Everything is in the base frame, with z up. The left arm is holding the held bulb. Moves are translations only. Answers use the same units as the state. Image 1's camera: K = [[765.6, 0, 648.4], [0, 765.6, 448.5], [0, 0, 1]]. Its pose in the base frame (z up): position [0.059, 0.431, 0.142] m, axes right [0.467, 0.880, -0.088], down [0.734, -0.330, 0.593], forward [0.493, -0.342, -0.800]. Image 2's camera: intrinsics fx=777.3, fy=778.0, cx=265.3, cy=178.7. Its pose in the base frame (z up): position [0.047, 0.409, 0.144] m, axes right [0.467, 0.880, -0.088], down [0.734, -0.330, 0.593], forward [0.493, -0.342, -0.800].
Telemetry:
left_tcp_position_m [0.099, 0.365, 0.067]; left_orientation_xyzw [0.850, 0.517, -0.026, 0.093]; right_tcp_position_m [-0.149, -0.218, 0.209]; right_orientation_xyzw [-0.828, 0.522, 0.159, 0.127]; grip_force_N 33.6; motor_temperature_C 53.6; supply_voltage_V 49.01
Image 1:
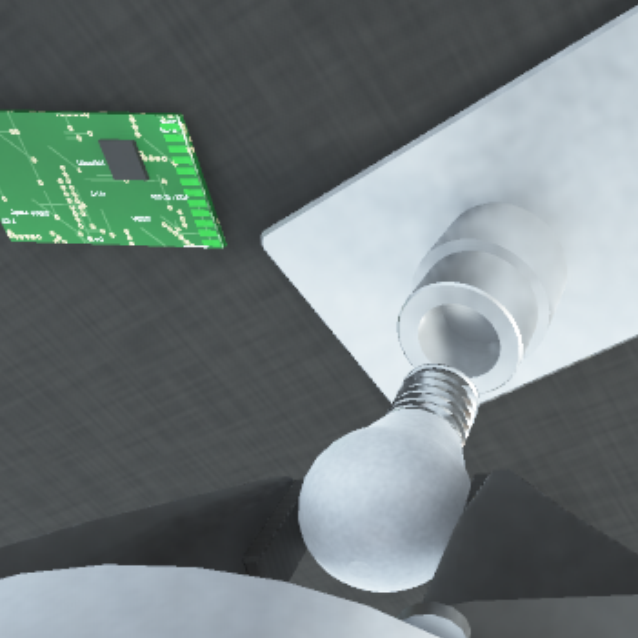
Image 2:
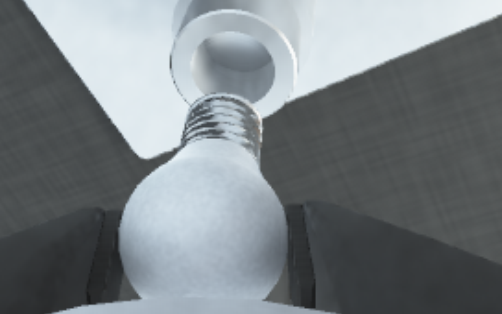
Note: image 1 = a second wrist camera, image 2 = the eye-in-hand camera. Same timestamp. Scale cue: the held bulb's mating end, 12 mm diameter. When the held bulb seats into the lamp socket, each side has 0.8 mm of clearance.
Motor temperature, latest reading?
53.6 C

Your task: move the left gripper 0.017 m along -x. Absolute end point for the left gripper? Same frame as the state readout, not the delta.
[0.082, 0.365, 0.067]
